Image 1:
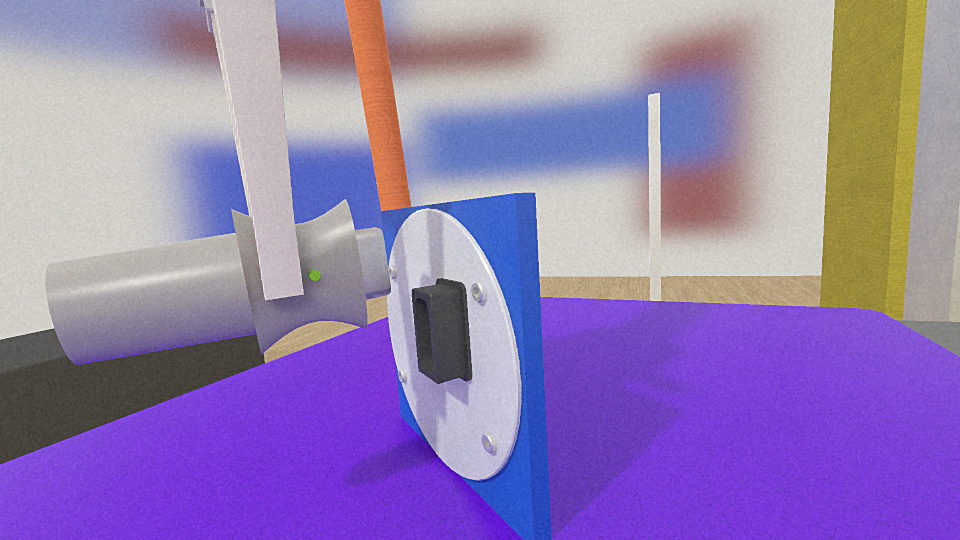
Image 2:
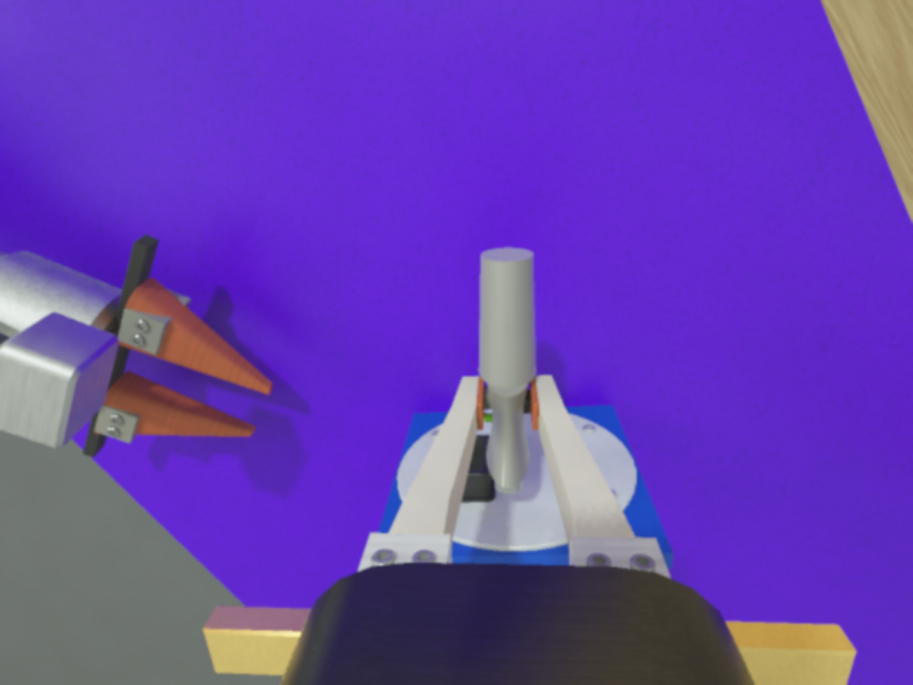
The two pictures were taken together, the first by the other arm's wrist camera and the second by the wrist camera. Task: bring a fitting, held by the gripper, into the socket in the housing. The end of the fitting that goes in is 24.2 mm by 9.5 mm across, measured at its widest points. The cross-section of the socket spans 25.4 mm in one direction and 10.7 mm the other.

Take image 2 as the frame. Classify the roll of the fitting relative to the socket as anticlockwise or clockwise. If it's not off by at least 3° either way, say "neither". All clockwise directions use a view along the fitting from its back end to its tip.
neither
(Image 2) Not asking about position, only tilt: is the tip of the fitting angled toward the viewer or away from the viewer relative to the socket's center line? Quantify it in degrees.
3° toward
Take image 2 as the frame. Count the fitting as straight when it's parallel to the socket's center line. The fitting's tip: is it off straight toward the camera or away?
Toward, by 3°.
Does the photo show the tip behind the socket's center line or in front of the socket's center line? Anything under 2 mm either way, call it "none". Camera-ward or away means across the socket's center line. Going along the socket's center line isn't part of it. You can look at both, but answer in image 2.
In front
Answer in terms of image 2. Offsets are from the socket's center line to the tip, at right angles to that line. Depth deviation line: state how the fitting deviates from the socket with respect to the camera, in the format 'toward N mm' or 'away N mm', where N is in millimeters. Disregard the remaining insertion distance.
toward 26.1 mm
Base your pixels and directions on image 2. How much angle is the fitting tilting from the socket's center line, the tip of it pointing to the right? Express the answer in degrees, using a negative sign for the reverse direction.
-3
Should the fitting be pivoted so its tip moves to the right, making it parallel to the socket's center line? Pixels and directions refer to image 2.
Yes
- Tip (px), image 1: (383, 261)
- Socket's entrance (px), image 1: (423, 335)
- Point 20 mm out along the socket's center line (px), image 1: (365, 349)
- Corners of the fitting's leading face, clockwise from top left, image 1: (375, 228), (382, 228), (392, 294), (384, 290)
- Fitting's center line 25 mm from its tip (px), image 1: (308, 273)
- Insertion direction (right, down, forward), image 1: [0.84, -0.13, 0.53]
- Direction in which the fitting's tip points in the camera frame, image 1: [0.86, -0.17, 0.48]
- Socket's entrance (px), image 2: (470, 453)
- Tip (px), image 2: (507, 475)
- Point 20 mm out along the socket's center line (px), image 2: (466, 411)
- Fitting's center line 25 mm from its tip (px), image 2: (507, 415)
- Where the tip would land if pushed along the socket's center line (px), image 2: (508, 488)
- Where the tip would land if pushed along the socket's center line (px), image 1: (399, 259)
